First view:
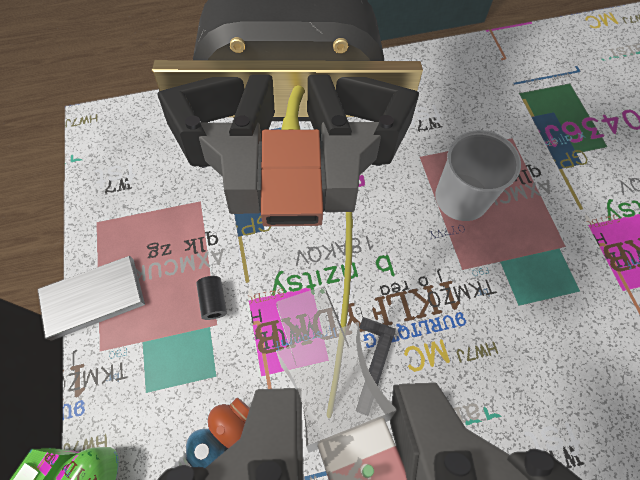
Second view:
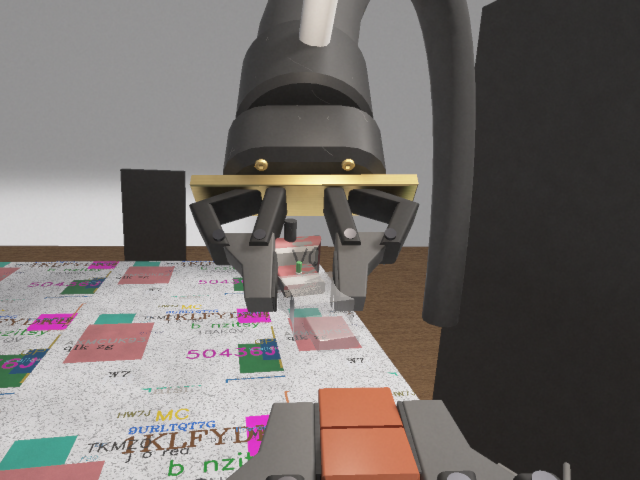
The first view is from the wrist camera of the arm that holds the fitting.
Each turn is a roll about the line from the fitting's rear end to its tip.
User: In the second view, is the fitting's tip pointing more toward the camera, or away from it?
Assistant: toward
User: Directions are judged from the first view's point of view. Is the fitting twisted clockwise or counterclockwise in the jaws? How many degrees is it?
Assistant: counterclockwise, 3°
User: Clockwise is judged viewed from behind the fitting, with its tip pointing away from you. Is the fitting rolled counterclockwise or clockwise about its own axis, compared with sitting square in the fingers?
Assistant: counterclockwise
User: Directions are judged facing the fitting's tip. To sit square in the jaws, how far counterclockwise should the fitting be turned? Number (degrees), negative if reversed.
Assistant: 3
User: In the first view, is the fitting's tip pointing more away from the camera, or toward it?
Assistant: away
